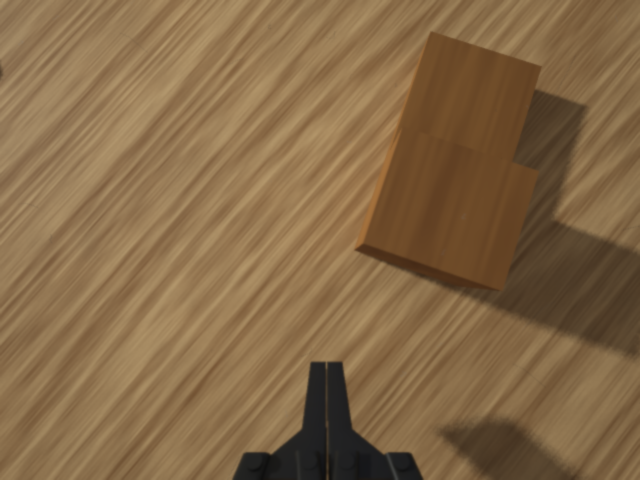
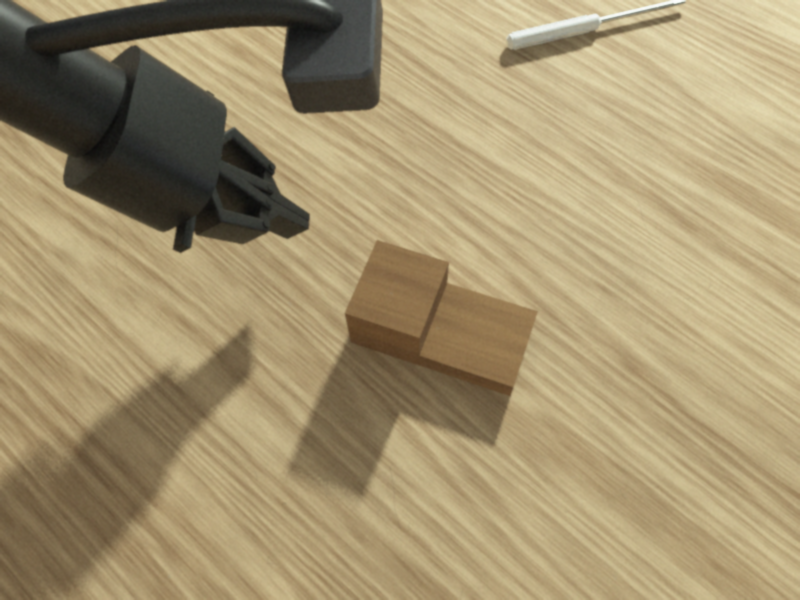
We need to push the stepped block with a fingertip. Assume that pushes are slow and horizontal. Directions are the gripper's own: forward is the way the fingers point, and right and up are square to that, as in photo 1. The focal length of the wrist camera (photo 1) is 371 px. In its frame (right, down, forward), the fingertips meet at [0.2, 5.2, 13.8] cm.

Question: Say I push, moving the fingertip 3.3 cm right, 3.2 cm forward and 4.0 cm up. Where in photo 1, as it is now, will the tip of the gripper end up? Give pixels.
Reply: [412, 240]

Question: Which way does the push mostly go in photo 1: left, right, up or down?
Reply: up

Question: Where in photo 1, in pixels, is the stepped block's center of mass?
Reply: [443, 180]

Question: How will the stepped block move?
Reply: It slides along with almost no turn.

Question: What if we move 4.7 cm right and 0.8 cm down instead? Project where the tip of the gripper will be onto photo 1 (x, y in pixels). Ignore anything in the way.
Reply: [449, 391]

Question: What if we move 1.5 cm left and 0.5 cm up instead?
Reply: [285, 370]
